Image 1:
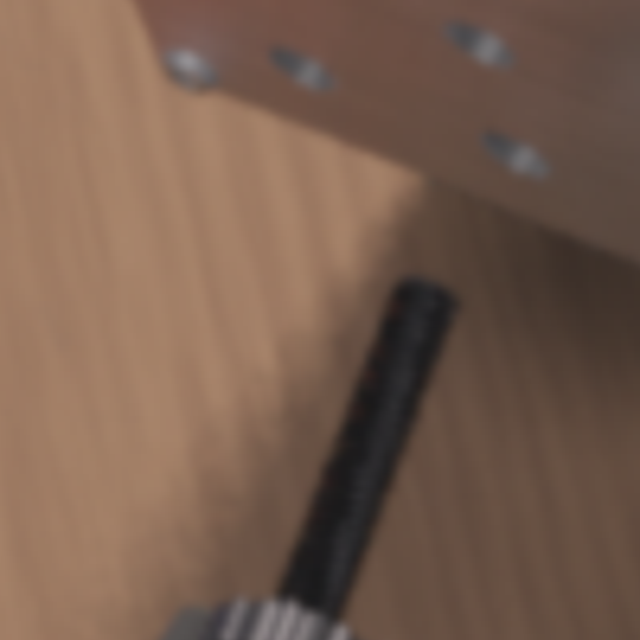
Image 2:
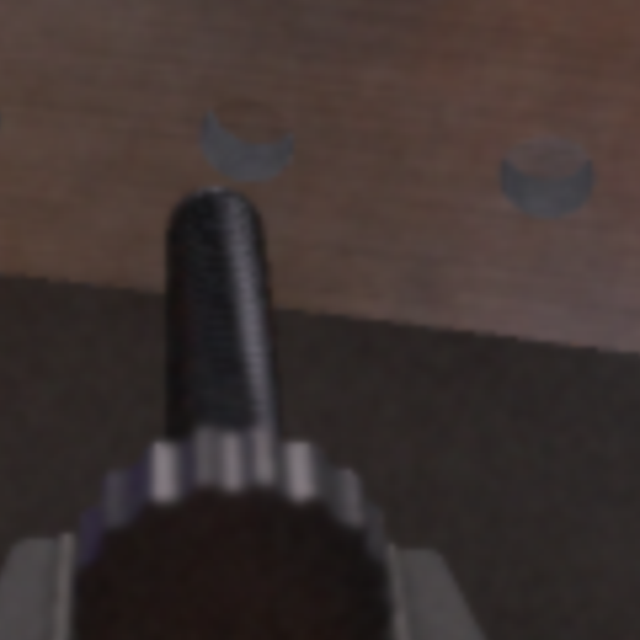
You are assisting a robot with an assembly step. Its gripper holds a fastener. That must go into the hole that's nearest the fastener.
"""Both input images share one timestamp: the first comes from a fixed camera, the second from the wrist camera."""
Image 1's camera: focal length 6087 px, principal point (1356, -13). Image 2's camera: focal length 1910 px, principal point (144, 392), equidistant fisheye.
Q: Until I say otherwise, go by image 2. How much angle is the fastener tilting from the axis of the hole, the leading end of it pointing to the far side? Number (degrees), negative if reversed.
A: 7
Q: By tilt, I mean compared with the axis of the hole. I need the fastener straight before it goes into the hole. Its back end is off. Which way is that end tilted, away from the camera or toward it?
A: Toward the camera.
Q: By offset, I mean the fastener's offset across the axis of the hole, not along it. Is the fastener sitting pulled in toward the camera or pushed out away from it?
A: Pulled in toward the camera, 3 mm.
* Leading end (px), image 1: (427, 293)
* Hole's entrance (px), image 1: (515, 154)
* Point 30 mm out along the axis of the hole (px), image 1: (387, 381)
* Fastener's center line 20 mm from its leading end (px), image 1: (368, 450)
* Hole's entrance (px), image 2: (246, 141)
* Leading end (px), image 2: (215, 228)
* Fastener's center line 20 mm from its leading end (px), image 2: (221, 356)
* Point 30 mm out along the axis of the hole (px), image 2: (190, 331)
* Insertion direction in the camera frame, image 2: [0.19, -0.59, 0.78]
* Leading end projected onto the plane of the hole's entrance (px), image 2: (250, 109)
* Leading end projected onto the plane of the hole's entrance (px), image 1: (512, 142)
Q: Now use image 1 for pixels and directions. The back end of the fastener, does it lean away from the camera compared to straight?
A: No
